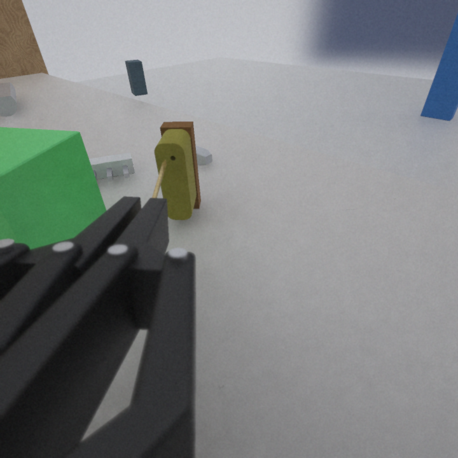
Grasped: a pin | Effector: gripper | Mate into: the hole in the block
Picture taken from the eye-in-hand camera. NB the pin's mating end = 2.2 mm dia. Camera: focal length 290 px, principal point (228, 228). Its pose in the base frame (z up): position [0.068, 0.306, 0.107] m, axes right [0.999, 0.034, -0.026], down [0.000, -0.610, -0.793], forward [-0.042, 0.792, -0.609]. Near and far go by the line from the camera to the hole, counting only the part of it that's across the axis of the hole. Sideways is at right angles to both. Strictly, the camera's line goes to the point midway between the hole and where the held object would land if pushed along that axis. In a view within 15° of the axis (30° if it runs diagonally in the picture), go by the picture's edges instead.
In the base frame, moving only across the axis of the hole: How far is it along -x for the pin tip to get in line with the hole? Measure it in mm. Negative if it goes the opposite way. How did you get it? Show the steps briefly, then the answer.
Move right ≈ 3.0 mm, along [0.86, 0.00, -0.51]
Move farther from the camera ≈ -1.6 mm, along [-0.51, 0.00, -0.86]
x: 3.0 × 0.86 + -1.6 × -0.51 = 3.4 mm
Answer: -3.4
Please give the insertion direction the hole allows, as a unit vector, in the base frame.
[0.00, 1.00, 0.00]
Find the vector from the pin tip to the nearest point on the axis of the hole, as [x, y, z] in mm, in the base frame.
[3.4, 0.0, -0.1]
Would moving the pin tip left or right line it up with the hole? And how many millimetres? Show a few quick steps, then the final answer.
Tip at (165, 159), hole at (172, 158)
Gap along the axis ≈ 1.9 mm
Pushed straight in, it lands at (166, 158)
Its miss has a component of 6.0 px left
Scale that way ≈ 2.02 px/mm
Offset = 6.0 / 2.02 = 3.0 mm
Answer: Right, 3.0 mm
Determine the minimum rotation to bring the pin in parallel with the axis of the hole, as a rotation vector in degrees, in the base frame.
[-13, 0, 1]
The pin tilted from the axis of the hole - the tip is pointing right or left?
Left
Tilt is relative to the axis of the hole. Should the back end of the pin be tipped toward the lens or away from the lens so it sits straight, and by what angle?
Toward the lens, 11°
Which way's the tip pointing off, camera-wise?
Toward the camera.
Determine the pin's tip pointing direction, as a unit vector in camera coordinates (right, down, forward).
[0.04, -0.77, 0.64]
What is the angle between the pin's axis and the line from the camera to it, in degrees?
39°
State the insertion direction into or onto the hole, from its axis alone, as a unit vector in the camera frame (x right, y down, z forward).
[0.03, -0.61, 0.79]
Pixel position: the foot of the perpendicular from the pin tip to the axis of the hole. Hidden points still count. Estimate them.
(172, 159)
